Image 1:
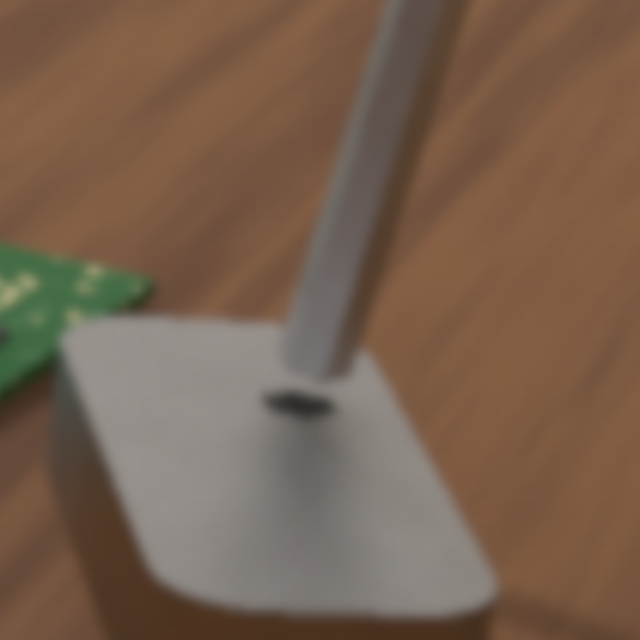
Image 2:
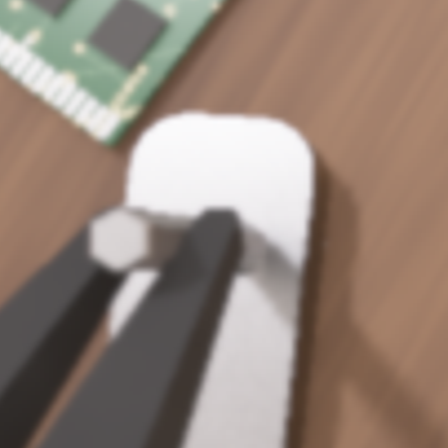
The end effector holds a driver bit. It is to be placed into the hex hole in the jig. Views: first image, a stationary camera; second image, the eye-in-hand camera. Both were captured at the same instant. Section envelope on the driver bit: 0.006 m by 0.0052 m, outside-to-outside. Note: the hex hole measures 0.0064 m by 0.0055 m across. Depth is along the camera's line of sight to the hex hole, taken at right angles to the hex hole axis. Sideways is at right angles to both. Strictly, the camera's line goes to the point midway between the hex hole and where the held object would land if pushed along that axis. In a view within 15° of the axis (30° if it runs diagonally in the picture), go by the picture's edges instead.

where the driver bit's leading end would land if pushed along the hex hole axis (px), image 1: (308, 399)
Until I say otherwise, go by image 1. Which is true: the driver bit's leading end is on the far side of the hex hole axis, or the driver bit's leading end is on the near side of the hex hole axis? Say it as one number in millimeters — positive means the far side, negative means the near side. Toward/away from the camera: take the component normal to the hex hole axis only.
1.2
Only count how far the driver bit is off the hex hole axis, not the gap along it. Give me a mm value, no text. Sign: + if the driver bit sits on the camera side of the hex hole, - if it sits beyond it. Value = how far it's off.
-1.2
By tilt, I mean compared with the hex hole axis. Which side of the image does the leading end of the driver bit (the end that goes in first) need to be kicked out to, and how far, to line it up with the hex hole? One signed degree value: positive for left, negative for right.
-9°
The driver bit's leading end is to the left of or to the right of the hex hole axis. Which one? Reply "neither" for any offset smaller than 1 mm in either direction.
neither
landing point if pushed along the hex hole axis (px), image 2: (251, 245)
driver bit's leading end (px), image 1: (312, 367)
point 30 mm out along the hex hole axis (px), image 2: (165, 222)
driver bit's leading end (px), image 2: (245, 243)
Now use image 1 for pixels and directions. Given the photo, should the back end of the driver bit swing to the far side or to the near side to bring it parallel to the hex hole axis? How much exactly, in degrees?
far side, 4 degrees
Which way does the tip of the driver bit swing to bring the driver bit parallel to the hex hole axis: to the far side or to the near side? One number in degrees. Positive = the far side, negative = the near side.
-4
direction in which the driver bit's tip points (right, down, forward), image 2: [-0.02, 0.07, 1.00]
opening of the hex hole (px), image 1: (299, 404)
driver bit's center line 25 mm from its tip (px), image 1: (406, 70)
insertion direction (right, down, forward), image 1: [-0.16, 0.96, 0.22]
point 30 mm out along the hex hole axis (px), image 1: (353, 24)
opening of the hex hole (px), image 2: (244, 253)
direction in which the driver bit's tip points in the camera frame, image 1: [-0.31, 0.91, 0.27]
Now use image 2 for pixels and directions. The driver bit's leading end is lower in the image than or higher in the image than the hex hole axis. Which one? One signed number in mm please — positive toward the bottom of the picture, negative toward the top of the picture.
-1.3
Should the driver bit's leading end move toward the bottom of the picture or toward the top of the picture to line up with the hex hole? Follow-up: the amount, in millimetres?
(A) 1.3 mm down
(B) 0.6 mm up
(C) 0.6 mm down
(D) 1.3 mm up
A
